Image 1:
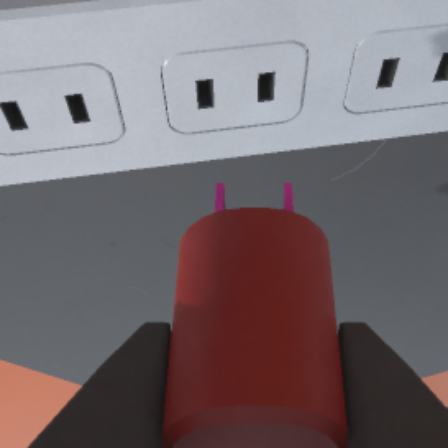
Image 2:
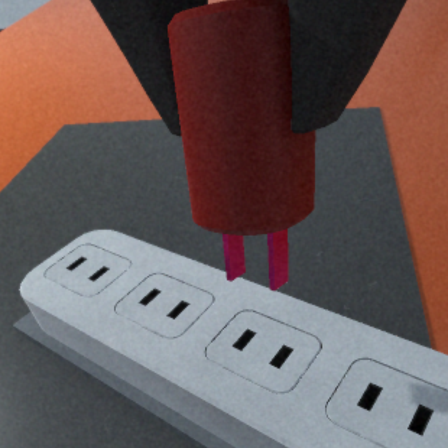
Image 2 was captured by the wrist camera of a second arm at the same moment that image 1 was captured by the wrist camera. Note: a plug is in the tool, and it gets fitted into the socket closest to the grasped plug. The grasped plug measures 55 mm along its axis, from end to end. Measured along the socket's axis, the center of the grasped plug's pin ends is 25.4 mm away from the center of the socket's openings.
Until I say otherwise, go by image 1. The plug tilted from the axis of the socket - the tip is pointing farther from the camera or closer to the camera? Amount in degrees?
15° farther
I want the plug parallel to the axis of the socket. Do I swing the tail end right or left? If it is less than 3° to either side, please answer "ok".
right
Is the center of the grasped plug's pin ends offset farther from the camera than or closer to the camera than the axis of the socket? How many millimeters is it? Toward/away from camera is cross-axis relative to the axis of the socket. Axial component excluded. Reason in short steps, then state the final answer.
Image 1: tip at (254, 194), socket at (235, 90)
Image 2: tip at (257, 281), socket at (262, 347)
Let g be the gap along the axis, d the offset away from image 1's camera, and s the offset to the right in image 1
s ≈ -0.4 mm
In image 1 it looks 19.0 mm out along the axis: 0.74 g + 0.67 d = 19.0
In image 2 it looks 16.5 mm out along the axis: 0.65 g - 0.68 d - 0.35 s = 16.5
Solving: g = 25.4 mm, d = 0.3 mm
=> 0.3 mm farther
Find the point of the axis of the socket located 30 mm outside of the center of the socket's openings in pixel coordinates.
(259, 213)
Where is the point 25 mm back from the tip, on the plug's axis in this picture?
(254, 296)
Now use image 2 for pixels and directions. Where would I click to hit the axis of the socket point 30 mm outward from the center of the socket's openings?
(257, 267)
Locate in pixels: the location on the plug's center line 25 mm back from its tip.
(251, 177)
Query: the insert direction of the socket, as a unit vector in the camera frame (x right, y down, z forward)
[0.12, 0.67, 0.73]
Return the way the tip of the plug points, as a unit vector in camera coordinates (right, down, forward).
[0.10, 0.86, 0.51]
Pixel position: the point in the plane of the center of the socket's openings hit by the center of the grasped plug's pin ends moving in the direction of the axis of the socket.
(261, 347)
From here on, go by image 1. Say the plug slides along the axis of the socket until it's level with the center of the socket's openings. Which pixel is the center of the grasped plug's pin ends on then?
(234, 91)
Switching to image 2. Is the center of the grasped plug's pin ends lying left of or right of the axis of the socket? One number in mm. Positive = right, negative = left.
-0.4
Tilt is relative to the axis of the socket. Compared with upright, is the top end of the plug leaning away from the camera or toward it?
away
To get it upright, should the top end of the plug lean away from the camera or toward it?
toward
